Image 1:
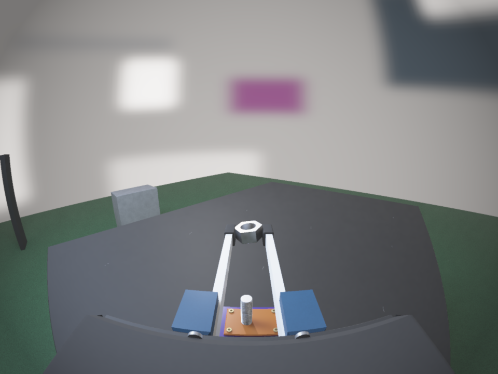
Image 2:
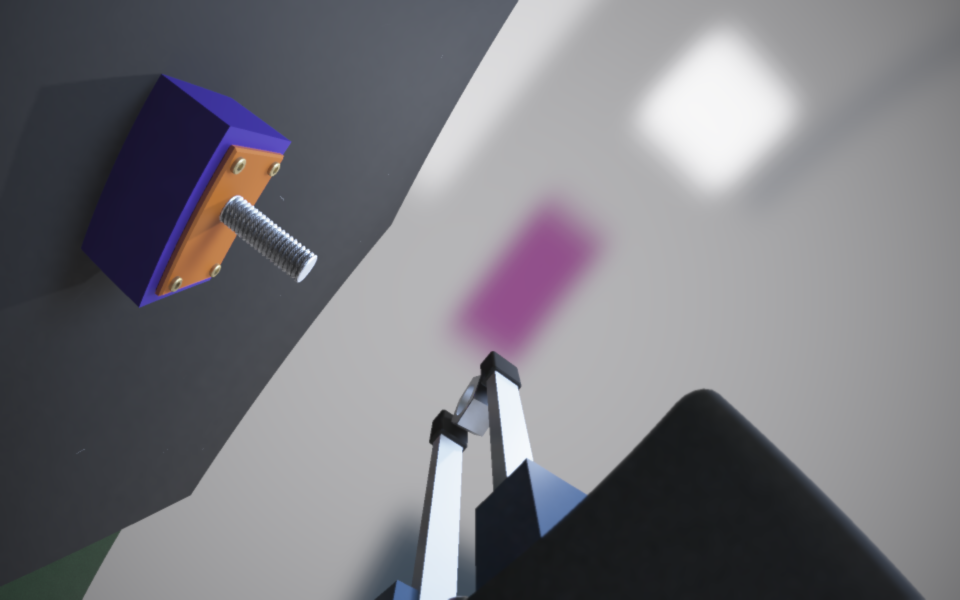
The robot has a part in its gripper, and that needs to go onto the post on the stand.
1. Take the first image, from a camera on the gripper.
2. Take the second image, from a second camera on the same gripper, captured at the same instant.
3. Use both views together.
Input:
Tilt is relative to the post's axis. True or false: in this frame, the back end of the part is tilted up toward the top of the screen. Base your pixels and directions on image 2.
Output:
True

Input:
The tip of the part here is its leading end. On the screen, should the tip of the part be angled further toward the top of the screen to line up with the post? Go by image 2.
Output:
Yes

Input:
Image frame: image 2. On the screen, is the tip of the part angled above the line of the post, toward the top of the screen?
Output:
No

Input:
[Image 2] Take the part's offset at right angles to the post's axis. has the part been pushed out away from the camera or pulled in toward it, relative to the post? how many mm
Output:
pulled in toward the camera, 2.0 mm

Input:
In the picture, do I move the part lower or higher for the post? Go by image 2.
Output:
Move it higher in the picture.

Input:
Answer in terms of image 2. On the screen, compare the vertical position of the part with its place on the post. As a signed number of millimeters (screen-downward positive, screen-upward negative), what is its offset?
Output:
+4.1 mm

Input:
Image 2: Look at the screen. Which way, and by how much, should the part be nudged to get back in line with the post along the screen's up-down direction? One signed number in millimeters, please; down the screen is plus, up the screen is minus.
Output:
-4.1 mm

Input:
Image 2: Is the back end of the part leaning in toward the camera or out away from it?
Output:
toward

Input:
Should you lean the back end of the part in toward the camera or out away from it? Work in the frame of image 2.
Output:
away

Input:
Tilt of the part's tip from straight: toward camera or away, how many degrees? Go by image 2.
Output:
Away, 4°
